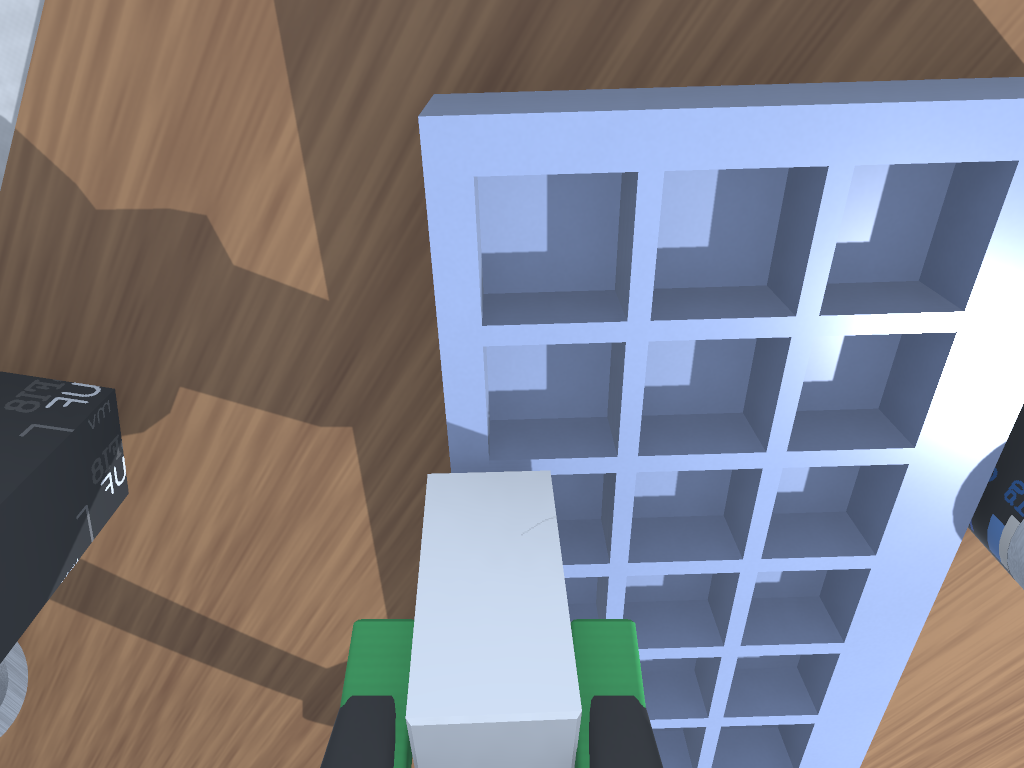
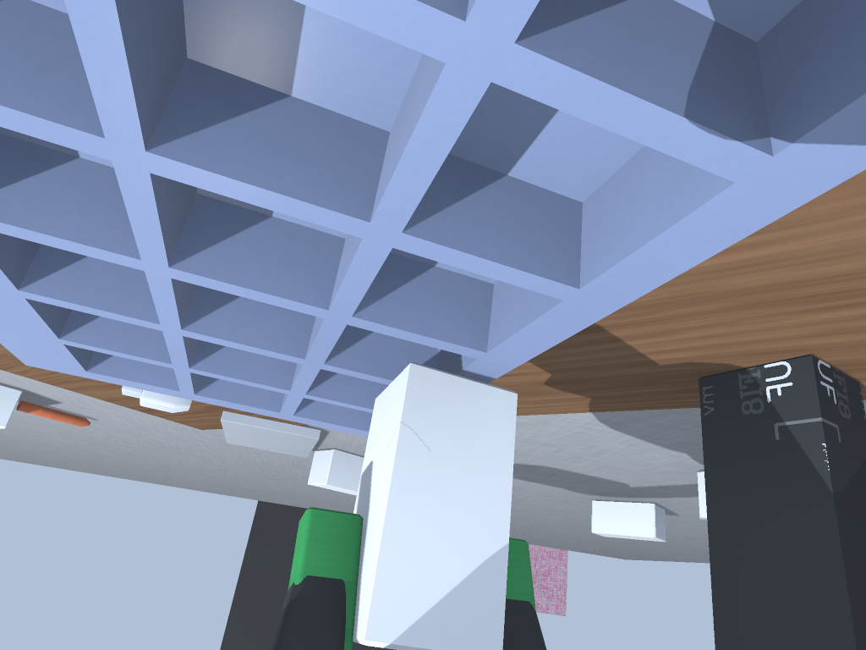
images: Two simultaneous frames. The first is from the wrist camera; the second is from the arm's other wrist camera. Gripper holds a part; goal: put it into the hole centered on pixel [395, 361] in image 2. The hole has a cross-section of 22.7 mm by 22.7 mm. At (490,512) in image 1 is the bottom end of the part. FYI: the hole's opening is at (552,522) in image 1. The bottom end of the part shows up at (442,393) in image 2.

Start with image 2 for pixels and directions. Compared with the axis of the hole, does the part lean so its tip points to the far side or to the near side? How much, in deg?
Far side, 5.3 degrees

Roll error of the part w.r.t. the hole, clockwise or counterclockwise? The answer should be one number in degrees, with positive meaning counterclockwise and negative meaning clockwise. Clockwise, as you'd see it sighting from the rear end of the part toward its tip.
-1.5

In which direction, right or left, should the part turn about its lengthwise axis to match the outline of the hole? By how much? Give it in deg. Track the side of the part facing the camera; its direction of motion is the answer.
Left, 1.5 degrees

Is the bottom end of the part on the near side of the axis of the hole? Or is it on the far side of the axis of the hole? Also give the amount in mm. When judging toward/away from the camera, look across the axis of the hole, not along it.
Far side, 8.0 mm

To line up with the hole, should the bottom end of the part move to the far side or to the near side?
Near side

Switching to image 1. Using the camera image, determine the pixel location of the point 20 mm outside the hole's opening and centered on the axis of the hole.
(561,608)

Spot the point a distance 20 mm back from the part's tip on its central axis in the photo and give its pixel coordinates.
(492,607)

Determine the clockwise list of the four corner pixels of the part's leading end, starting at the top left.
(431,473), (546,470), (542,546), (438,549)

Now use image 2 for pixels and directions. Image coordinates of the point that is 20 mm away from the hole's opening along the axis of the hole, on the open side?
(375,473)

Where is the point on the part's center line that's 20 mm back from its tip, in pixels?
(429,499)

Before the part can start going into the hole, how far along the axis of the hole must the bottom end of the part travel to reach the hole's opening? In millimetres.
2.2 mm

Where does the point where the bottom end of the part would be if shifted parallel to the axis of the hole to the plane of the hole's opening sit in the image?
(444,382)

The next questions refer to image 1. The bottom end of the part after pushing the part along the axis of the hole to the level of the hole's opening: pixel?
(490,504)

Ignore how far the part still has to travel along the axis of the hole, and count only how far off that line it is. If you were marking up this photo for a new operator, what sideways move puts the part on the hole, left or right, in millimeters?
Right, 11.5 mm

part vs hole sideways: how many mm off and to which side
11.5 mm, left

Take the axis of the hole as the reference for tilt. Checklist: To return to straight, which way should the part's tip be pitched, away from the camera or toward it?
The tip should be pitched 5.1° away from the camera.

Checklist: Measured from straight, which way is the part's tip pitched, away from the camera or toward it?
The tip is pitched 5.1° toward the camera.
